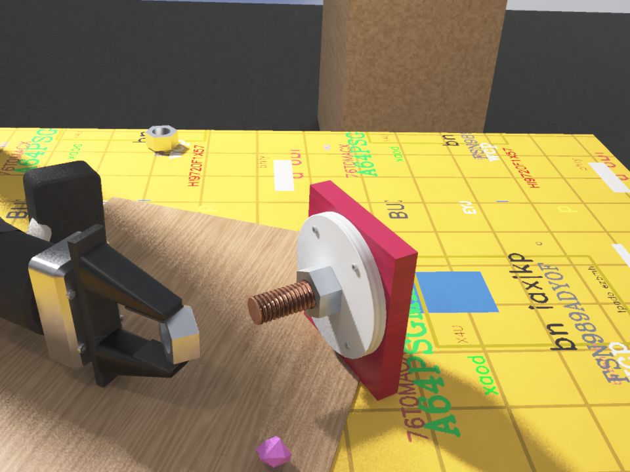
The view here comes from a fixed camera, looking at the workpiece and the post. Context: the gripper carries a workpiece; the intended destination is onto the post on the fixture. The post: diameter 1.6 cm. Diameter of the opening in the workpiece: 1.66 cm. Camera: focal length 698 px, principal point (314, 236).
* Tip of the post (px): (253, 311)
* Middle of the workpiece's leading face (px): (192, 330)
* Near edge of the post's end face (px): (258, 309)
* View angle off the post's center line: 70 degrees
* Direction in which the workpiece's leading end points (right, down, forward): [0.89, -0.19, 0.41]
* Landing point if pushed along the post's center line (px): (253, 311)
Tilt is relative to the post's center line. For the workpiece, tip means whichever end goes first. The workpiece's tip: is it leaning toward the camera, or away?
toward
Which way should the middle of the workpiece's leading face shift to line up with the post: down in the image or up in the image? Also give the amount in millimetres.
Up, 0.1 mm
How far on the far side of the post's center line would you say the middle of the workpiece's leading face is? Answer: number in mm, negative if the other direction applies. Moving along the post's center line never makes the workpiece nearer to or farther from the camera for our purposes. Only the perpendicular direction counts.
+0.1
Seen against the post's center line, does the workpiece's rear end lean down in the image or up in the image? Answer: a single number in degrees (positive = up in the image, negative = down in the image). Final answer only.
+3
